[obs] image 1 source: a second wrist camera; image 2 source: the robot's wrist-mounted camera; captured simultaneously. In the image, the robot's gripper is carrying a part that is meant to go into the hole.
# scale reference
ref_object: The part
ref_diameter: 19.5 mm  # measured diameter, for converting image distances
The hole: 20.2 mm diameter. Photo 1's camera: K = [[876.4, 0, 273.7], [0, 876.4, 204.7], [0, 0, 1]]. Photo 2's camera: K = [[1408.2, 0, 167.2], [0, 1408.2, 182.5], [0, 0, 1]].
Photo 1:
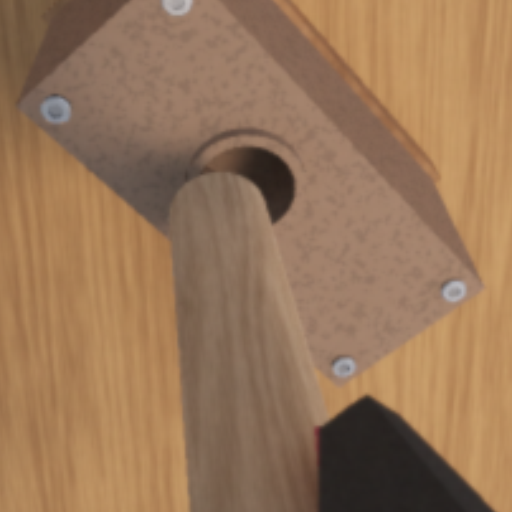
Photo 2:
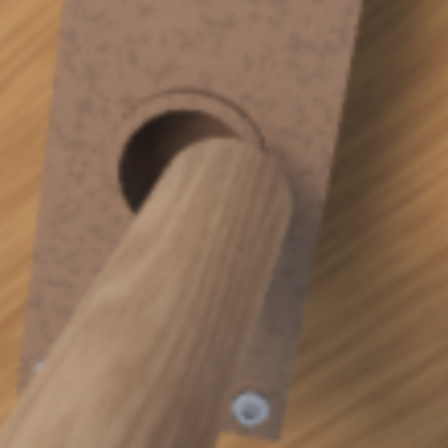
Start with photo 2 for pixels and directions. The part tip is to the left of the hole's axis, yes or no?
No
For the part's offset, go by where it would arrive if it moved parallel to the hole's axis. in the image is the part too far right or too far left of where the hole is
too far right
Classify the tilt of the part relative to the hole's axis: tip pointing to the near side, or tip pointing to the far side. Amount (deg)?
Near side, 1.6°
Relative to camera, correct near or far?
Near
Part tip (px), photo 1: [218, 216]
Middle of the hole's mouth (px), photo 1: [246, 190]
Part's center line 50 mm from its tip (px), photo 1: [245, 367]
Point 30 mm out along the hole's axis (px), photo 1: [255, 276]
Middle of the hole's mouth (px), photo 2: [185, 174]
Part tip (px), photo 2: [224, 202]
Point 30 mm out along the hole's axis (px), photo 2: [167, 243]
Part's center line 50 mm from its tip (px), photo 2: [157, 343]
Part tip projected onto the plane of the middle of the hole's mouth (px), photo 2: [226, 192]
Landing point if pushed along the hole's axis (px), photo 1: [217, 203]
